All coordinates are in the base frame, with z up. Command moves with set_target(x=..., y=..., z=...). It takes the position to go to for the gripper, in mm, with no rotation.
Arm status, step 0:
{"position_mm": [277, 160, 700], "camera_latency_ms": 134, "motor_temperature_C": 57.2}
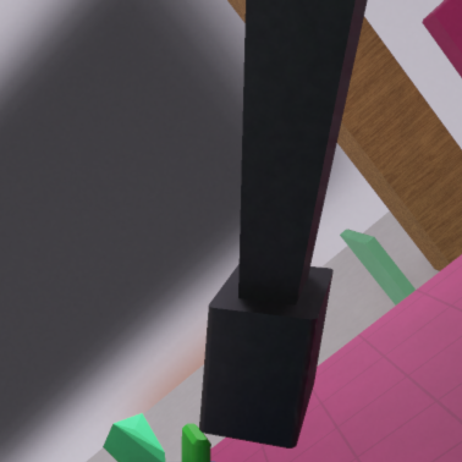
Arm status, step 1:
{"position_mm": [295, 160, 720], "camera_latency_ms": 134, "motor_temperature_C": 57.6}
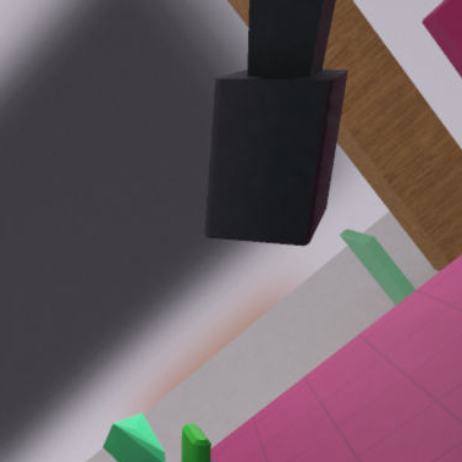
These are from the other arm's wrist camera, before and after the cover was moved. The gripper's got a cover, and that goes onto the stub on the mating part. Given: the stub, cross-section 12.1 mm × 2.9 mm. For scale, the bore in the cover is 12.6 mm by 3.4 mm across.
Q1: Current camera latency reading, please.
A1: 134 ms
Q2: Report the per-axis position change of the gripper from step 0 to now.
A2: [18, 0, 20]
